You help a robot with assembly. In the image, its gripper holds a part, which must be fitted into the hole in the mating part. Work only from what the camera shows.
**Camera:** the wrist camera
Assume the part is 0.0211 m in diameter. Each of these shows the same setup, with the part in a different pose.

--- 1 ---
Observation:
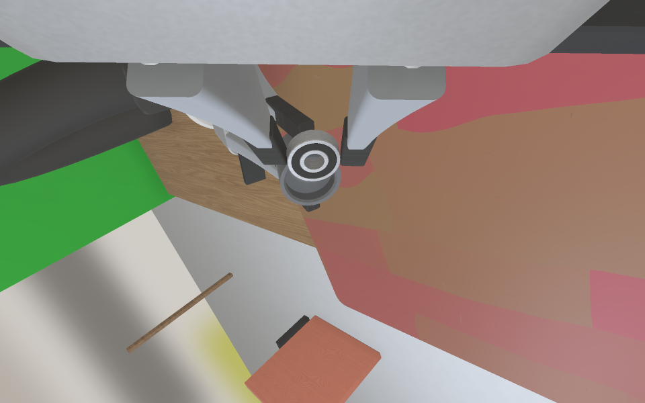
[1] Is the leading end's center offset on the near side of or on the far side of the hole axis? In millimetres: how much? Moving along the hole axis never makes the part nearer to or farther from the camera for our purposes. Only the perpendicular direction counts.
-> 15.1 mm to the near side

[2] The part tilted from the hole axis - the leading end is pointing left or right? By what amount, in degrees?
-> 8° right

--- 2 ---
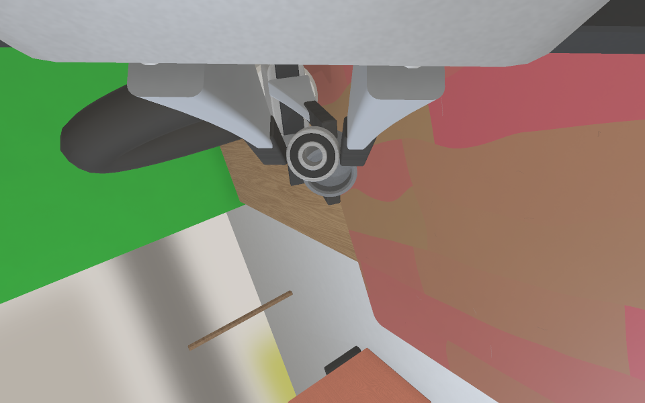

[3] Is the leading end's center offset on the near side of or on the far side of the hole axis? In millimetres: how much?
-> 20.2 mm to the near side

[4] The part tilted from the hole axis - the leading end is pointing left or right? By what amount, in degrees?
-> 5° right
